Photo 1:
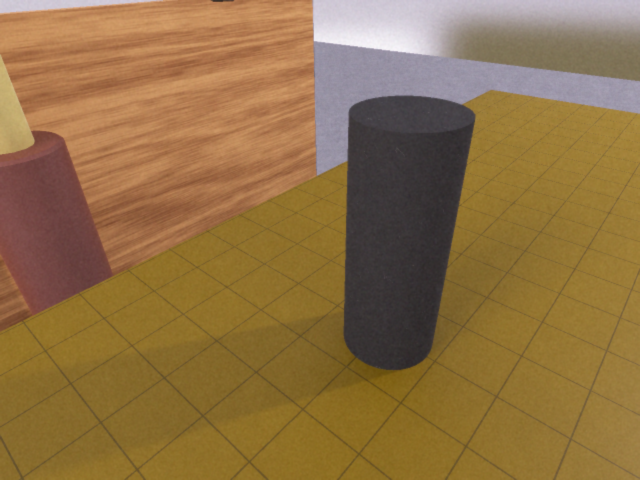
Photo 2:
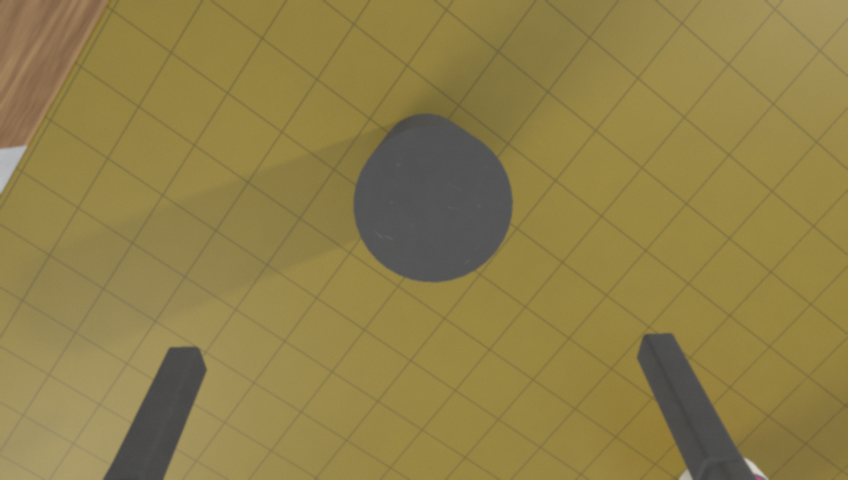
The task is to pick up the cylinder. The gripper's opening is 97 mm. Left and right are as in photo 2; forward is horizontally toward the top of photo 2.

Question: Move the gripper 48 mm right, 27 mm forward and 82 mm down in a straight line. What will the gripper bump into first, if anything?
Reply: The cylinder
